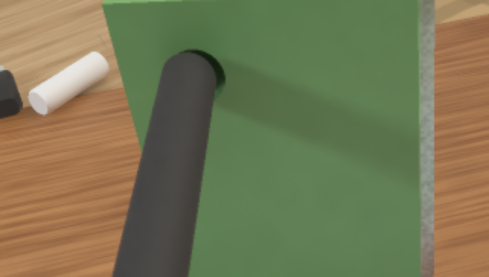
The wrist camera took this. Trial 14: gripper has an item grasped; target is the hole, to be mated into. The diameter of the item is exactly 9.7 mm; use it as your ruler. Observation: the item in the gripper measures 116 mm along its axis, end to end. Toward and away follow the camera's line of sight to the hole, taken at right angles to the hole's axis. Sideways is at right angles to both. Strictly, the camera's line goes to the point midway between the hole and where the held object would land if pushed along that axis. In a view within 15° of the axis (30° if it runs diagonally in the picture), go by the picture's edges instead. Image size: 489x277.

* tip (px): (189, 78)
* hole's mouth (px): (197, 76)
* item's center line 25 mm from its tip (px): (174, 152)
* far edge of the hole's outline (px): (187, 99)
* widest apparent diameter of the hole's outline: 60 px
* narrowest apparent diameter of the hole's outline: 50 px
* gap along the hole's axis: 3.0 mm
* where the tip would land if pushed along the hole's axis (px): (192, 70)
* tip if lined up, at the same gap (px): (194, 84)
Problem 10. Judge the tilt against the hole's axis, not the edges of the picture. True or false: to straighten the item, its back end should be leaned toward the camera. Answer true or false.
false
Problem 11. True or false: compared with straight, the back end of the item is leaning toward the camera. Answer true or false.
true
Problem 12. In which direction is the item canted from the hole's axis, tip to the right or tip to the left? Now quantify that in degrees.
6° left
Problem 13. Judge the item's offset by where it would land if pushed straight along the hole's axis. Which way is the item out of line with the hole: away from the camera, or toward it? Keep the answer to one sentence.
It is out of line toward the camera.
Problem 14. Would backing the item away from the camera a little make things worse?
No
